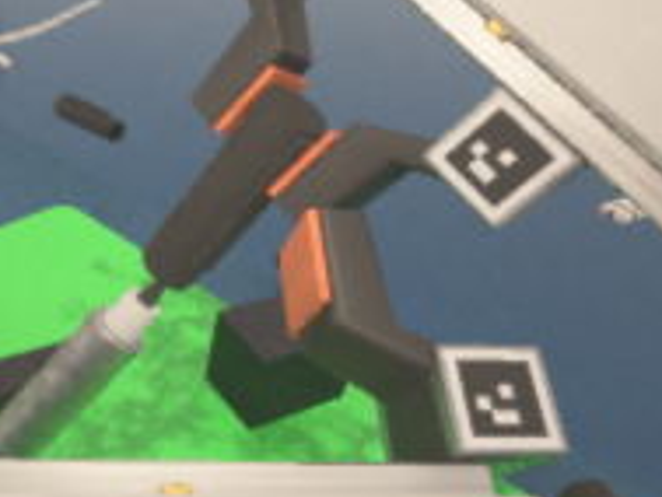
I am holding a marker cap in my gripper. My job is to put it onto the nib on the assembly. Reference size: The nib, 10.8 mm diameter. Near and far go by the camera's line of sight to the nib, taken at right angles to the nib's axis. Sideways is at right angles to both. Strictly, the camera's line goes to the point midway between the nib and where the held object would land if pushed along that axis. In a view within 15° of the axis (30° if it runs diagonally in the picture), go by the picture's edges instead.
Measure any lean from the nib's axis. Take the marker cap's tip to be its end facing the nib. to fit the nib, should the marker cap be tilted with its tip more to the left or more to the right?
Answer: left

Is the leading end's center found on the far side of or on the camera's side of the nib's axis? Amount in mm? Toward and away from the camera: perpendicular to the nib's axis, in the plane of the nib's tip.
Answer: Unclear from this view: somewhere between 5.0 mm to the camera's side and 6.0 mm to the far side. A closer look or another angle would help.

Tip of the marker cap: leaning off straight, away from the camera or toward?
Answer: Away

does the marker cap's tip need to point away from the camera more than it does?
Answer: no
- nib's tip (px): (161,283)
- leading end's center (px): (167,266)
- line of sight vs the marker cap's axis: 52.0 degrees
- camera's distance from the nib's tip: 18.0 cm
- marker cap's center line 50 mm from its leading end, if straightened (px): (310,112)
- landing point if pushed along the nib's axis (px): (156,278)
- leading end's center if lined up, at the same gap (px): (172,271)
